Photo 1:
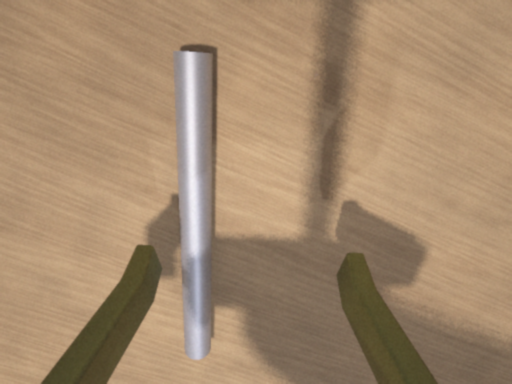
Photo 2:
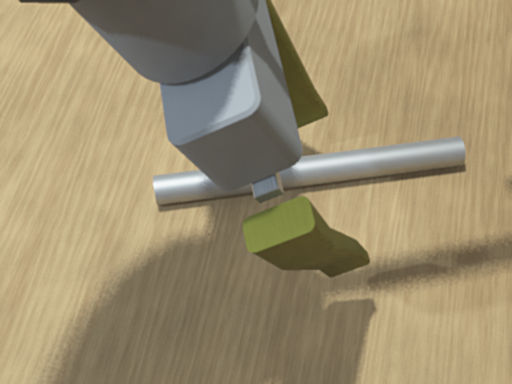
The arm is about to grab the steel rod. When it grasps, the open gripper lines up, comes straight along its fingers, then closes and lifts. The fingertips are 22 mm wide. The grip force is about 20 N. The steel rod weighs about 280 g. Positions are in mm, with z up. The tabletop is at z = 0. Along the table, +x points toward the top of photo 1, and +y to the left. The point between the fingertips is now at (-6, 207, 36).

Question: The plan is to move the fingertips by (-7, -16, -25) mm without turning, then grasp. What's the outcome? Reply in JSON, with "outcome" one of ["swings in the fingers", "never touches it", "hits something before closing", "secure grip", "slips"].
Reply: {"outcome": "hits something before closing"}
